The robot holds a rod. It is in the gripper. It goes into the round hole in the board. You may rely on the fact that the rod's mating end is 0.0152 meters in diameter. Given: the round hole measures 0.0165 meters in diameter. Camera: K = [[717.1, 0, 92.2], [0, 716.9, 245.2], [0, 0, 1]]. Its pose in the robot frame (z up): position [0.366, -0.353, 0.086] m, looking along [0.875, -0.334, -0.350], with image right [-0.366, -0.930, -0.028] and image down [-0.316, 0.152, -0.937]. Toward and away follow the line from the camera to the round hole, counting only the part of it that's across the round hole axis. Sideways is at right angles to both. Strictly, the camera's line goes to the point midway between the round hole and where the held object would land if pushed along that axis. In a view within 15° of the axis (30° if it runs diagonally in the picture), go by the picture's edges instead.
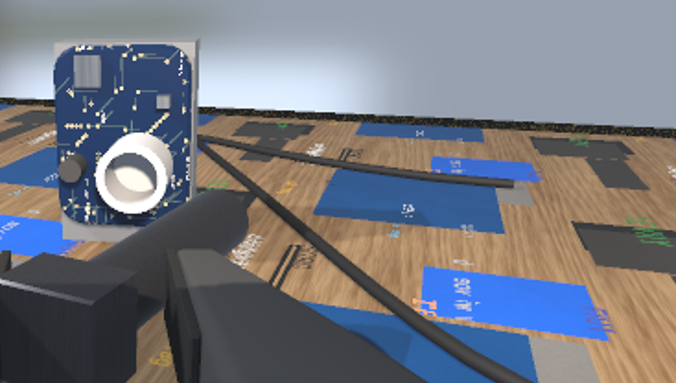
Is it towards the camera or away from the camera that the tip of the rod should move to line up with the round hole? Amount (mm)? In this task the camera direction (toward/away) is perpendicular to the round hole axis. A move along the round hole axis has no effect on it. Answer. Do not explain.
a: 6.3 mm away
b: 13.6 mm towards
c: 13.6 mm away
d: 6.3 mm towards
c
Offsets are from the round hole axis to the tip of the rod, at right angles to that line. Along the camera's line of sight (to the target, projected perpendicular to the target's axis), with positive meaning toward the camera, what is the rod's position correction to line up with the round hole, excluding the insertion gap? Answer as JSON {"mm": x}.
{"mm": -13.6}
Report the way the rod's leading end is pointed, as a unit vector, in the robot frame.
[0.62, -0.79, -0.03]
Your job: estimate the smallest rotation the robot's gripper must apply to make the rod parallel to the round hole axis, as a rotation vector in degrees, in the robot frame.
[-1, -1, 17]
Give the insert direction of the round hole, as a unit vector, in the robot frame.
[0.82, -0.57, 0.00]
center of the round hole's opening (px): [130, 179]
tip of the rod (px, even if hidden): [221, 218]
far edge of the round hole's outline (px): [120, 202]
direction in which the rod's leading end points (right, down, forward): [0.51, -0.29, 0.81]
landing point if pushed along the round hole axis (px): [230, 174]
